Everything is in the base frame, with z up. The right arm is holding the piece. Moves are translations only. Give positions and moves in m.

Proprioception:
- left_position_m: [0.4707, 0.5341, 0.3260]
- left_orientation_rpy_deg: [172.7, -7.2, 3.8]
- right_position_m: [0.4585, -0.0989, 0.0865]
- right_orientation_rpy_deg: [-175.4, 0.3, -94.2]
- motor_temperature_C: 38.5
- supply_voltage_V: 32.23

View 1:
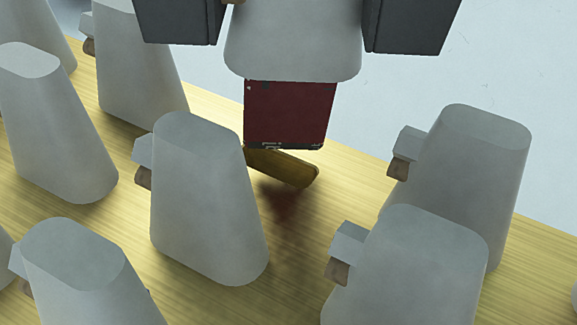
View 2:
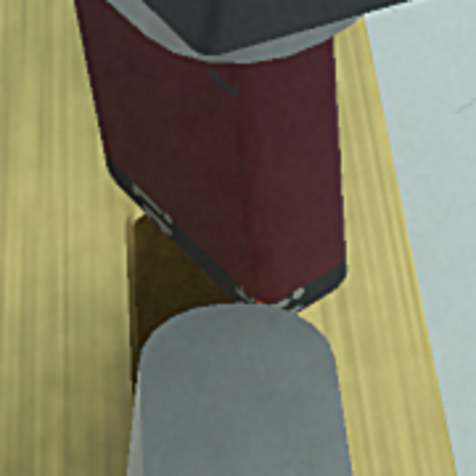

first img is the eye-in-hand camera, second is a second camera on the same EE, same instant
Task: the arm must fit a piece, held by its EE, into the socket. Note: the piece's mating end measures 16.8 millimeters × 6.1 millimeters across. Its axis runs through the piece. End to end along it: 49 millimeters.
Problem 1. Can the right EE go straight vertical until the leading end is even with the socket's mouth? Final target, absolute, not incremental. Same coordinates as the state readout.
[0.4585, -0.0989, 0.0803]
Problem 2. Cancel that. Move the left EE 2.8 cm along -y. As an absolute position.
[0.4707, 0.5061, 0.3260]
